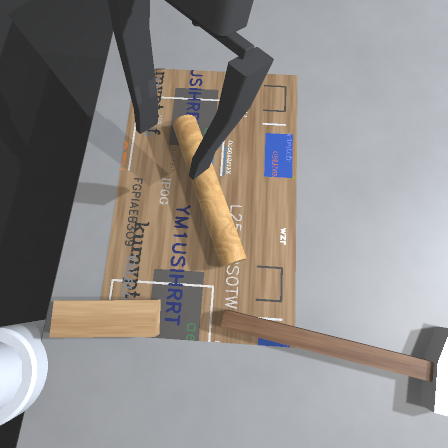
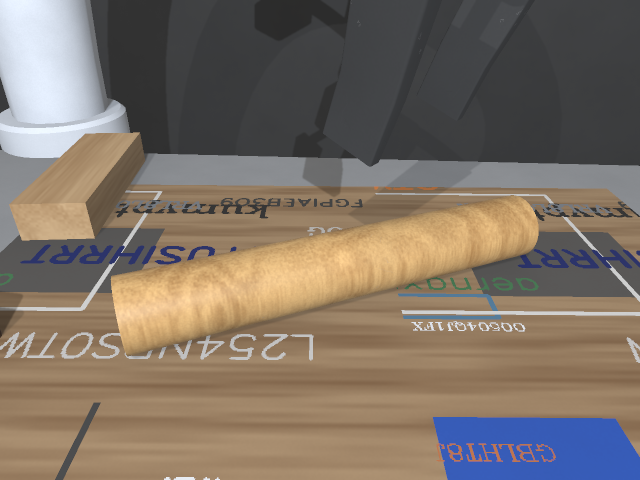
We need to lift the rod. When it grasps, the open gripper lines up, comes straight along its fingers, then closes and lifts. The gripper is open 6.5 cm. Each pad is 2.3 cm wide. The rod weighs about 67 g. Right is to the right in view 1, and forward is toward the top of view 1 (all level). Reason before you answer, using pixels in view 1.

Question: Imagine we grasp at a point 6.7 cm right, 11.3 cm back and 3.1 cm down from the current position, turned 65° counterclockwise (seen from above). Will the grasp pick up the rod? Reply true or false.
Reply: Open fingertips: (210, 280) and (270, 254)
Their height above the table: 3.1 cm
Way in: clear.
The fingers overlap it by 0.2 cm from their tips.
They meet a corner or a slope.
That's too steep for friction to hold.
Answer: false
